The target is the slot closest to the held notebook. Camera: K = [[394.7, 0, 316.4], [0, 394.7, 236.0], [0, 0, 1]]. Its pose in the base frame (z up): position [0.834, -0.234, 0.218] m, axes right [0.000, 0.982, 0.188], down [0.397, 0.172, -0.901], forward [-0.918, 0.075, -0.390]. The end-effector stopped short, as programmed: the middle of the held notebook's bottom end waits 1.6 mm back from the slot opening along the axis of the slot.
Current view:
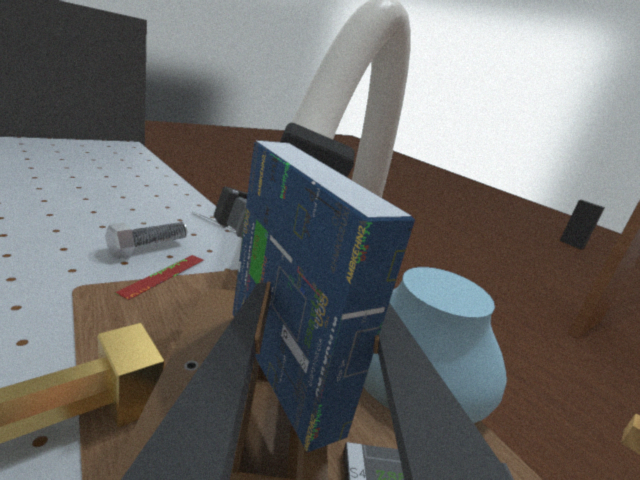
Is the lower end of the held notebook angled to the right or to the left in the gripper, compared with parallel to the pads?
Left

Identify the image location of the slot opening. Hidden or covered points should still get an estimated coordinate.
(279, 378)

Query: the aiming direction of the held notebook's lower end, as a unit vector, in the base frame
[0.00, 0.00, -1.00]

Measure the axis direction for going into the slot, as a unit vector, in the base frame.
[0.00, 0.00, -1.00]

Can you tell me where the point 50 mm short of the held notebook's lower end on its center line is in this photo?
(298, 276)

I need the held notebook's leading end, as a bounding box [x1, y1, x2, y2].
[234, 311, 344, 452]

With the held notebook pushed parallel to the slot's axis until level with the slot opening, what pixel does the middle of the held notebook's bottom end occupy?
(280, 370)

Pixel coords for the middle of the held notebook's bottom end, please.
(280, 367)

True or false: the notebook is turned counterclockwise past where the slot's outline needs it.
True

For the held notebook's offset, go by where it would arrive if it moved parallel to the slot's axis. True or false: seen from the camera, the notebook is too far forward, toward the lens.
False

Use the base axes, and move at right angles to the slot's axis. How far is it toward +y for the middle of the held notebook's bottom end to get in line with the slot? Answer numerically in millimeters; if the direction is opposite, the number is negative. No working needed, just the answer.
0

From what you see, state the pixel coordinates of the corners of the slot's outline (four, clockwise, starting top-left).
(268, 317), (304, 322), (297, 475), (238, 468)

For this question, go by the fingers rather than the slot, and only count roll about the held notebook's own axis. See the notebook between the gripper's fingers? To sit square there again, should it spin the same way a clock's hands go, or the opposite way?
It should spin the same way as a clock's hands, by 29°.

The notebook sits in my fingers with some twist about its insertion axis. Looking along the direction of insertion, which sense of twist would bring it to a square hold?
Clockwise

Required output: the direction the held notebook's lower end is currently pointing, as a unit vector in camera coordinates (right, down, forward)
[-0.19, 0.90, 0.39]

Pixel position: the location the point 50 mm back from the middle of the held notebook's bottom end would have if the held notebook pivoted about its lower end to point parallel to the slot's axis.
(298, 276)

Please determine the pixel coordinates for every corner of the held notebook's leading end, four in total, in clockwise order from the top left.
(234, 315), (262, 311), (344, 439), (308, 452)
